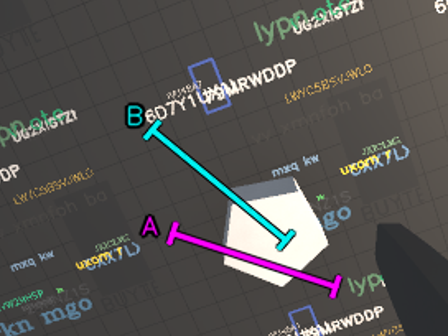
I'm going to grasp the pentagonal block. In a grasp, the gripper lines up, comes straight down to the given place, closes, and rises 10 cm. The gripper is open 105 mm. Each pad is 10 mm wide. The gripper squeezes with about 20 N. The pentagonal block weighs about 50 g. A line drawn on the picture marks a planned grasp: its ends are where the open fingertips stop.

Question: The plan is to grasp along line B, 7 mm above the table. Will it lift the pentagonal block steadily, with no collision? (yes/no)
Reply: no
